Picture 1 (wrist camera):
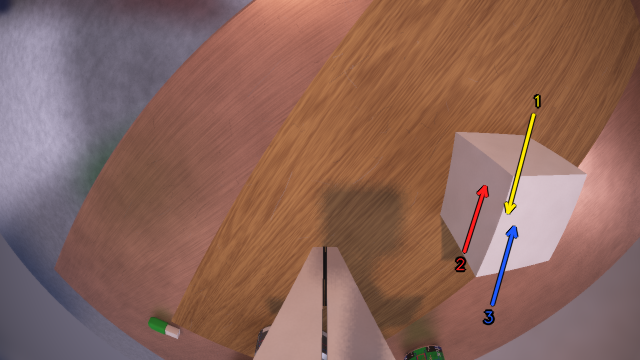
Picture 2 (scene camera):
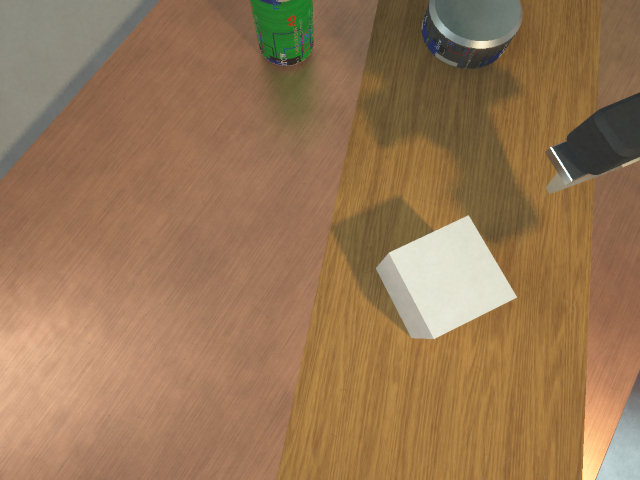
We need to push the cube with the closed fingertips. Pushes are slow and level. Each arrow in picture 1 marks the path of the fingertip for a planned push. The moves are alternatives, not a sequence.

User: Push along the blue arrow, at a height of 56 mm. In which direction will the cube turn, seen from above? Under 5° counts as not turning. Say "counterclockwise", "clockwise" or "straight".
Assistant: clockwise

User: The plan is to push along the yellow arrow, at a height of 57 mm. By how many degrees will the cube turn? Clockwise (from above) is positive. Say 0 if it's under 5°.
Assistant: -18
